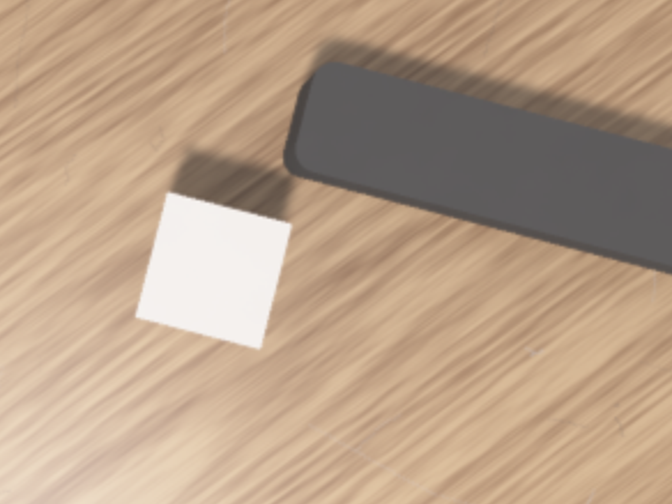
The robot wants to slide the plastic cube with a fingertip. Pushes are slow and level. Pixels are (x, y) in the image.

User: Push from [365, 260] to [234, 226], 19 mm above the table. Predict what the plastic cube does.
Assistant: It slides, and turns counterclockwise by about 25° (seen from above).
